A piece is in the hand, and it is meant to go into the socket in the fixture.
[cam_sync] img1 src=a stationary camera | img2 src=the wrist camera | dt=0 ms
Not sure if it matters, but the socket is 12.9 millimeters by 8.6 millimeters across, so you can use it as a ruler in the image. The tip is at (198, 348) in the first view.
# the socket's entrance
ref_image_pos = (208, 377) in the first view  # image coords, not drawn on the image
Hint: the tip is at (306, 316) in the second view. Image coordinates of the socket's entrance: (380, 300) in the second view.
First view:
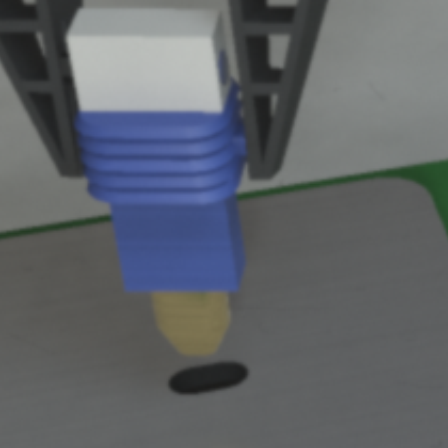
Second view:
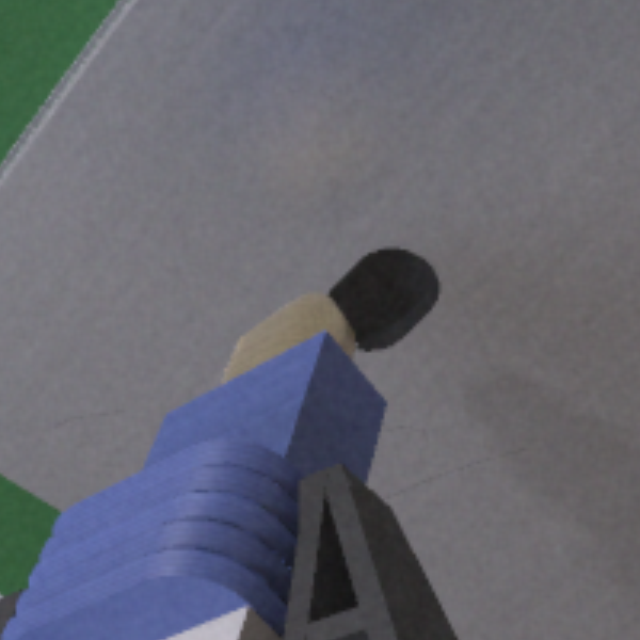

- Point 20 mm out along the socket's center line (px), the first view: (186, 270)
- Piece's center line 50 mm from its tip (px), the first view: (151, 60)
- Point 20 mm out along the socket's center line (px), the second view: (360, 436)
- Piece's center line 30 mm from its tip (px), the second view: (225, 548)
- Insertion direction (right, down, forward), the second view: [0.12, -0.54, 0.84]
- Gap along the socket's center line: 10 mm
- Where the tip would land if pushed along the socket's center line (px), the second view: (320, 252)
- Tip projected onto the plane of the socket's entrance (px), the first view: (209, 403)

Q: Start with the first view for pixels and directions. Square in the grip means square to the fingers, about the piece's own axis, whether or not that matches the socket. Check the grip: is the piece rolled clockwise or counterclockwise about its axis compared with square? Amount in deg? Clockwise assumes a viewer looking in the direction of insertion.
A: Counterclockwise, 4°

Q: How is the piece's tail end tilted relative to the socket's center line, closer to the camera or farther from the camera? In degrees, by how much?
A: Closer, 4°

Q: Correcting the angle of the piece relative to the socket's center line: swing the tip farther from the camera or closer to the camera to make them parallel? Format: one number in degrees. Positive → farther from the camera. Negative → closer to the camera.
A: -4

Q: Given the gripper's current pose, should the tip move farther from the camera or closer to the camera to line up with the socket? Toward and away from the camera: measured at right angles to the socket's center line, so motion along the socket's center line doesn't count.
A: Farther

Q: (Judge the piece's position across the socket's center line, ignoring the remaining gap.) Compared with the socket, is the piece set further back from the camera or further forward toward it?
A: Further forward

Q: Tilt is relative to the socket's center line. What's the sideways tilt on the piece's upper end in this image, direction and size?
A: Right, 2°

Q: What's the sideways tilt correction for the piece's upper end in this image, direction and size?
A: Left, 2°

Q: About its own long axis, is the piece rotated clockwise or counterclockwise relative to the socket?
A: Clockwise
